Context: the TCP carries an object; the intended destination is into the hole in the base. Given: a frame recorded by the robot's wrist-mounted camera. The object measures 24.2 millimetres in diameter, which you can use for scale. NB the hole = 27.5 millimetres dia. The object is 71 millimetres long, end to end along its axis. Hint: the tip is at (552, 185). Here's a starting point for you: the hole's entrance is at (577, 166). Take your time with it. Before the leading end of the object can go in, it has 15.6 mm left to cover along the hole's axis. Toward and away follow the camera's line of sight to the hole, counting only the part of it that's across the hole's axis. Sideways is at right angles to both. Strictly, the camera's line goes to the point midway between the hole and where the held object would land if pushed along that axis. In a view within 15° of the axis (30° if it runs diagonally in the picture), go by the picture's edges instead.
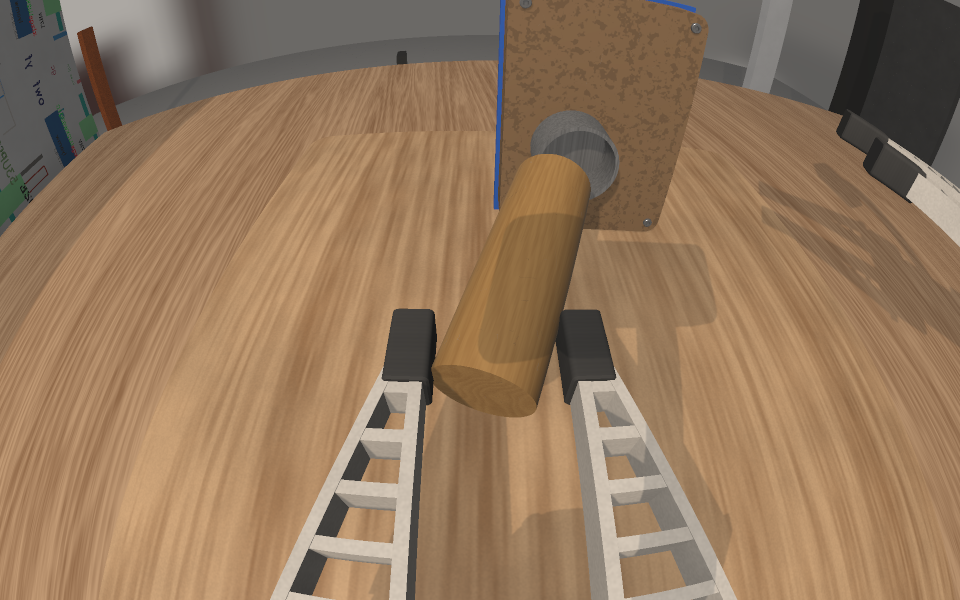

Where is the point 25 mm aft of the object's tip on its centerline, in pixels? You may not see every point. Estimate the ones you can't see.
(534, 241)

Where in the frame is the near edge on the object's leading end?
(540, 154)

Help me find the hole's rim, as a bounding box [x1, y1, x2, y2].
[539, 130, 615, 199]

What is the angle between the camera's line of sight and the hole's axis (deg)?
30

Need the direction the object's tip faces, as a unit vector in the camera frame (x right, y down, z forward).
[0.31, -0.78, 0.53]

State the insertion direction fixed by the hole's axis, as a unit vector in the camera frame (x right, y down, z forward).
[0.00, -0.72, 0.69]

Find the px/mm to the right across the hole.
2.8

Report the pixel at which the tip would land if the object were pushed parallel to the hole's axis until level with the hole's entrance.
(546, 163)

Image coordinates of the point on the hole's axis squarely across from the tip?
(587, 189)

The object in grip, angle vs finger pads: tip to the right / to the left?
right

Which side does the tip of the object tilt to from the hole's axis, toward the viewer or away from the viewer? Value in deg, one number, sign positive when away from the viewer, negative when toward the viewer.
-1

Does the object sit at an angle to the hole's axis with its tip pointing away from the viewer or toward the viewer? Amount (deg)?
1° toward

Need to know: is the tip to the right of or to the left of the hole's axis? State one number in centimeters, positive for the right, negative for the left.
-1.01

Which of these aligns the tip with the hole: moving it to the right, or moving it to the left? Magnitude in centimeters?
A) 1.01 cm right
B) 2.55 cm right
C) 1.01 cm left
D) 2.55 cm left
A

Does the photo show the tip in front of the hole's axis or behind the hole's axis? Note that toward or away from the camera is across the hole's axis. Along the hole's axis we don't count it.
in front

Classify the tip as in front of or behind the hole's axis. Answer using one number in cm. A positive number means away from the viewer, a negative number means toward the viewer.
-0.53

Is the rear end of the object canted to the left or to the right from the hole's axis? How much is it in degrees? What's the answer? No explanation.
21° left
